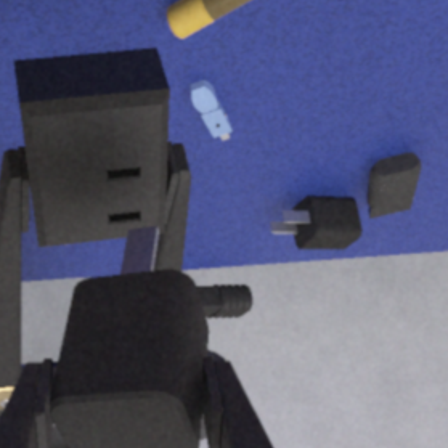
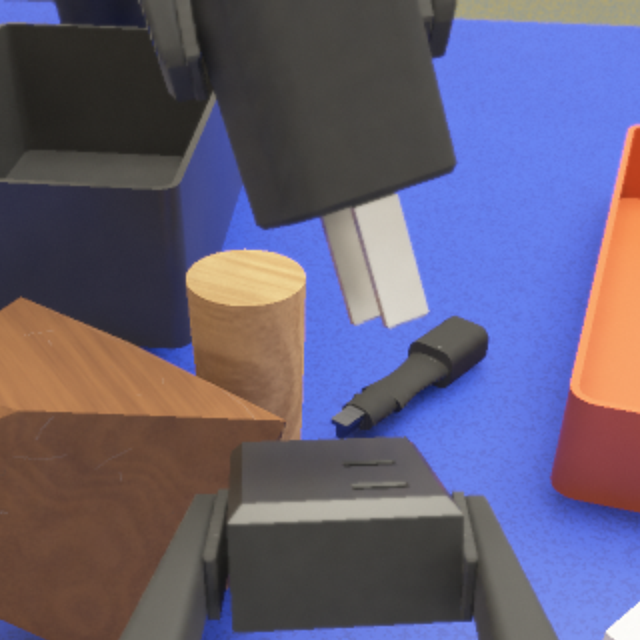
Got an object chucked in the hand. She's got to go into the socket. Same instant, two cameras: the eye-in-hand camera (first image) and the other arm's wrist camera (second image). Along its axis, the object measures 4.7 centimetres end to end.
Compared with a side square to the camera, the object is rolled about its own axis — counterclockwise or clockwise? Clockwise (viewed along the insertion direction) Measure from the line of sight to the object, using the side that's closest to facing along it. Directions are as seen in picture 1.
counterclockwise

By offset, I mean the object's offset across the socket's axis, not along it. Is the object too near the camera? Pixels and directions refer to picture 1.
Yes

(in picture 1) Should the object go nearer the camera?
No

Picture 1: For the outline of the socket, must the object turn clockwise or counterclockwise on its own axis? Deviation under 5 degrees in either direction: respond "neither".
clockwise

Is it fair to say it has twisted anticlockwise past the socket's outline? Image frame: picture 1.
Yes

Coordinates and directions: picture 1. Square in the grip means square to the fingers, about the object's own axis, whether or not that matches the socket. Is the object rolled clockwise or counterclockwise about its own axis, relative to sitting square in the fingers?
counterclockwise

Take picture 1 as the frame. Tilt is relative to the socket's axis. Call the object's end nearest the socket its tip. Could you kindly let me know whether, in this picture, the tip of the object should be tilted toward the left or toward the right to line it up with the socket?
The tip should be tilted toward the left.

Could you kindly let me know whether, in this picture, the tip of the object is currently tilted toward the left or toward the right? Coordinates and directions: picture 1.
The tip is tilted toward the right.
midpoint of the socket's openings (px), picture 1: (124,196)
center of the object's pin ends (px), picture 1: (151,251)
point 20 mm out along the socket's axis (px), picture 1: (138,257)
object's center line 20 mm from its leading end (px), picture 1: (140,322)
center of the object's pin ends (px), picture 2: (388,320)
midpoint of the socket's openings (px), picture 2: (374,473)
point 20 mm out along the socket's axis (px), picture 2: (373,334)
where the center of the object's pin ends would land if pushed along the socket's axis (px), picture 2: (388,468)
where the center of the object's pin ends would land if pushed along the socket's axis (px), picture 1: (135,185)
